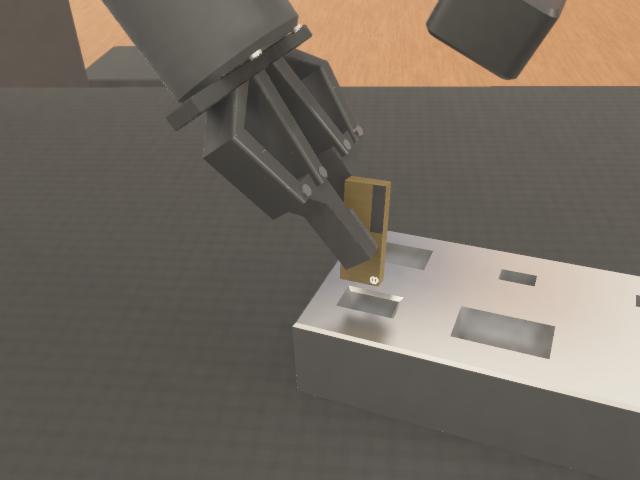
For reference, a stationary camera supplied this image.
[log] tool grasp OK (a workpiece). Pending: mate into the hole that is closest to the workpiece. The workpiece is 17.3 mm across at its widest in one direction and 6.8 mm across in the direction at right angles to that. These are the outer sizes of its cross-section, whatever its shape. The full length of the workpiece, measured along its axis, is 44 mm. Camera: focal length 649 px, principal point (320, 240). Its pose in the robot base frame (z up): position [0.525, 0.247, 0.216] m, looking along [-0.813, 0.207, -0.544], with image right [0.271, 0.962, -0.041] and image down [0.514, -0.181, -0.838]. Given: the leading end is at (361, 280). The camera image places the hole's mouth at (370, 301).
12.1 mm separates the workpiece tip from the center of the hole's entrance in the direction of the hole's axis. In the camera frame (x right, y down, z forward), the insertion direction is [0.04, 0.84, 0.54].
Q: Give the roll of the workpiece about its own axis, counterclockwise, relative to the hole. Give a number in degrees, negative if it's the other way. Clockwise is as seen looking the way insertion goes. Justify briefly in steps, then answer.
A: Across its leading end, its midline runs from (343, 276) to (379, 283)
Matched to the hole, that would run from (343, 276) to (379, 283)
So it's rolled about 0°
Answer: 0
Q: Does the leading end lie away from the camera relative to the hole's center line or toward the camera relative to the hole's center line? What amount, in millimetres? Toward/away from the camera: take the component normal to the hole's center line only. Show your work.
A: Leading end at (361, 280), hole at (370, 301)
Gap along the axis ≈ 12.1 mm
Pushed straight in, it lands at (361, 302)
Its miss has a component of 1.3 px toward the camera
Scale that way ≈ 1.44 px/mm
Offset = 1.3 / 1.44 = 0.9 mm
Answer: Toward, 0.9 mm
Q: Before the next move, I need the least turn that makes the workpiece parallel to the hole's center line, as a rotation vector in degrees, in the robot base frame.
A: [8, 11, 0]
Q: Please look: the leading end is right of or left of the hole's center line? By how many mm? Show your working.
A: Leading end at (361, 280), hole at (370, 301)
Gap along the axis ≈ 12.1 mm
Pushed straight in, it lands at (361, 302)
Its miss has a component of 8.4 px left
Scale that way ≈ 2.31 px/mm
Offset = 8.4 / 2.31 = 3.6 mm
Answer: Left, 3.6 mm
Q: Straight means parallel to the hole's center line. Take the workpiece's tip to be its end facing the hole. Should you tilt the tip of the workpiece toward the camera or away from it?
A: away
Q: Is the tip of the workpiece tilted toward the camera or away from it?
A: toward
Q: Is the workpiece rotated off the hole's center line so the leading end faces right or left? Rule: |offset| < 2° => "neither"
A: Left
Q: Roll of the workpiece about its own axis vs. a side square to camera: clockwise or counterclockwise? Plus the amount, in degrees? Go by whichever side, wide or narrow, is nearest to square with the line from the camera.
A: Clockwise, 18°
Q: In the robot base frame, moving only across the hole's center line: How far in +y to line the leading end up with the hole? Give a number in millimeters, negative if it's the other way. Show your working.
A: Move right ≈ 3.6 mm, along [0.33, 0.95, 0.00]
Move away from the camera ≈ 0.9 mm, along [-0.95, 0.33, 0.00]
y: 3.6 × 0.95 + 0.9 × 0.33 = 3.7 mm
Answer: +3.7
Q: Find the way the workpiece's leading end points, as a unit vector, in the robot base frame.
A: [0.19, -0.13, -0.97]
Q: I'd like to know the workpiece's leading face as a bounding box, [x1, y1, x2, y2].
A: [341, 274, 381, 286]
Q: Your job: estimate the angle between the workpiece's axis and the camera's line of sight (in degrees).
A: 66°
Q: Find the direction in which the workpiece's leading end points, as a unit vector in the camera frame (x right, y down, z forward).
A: [-0.04, 0.94, 0.35]
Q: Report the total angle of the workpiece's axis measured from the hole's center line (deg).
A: 13°
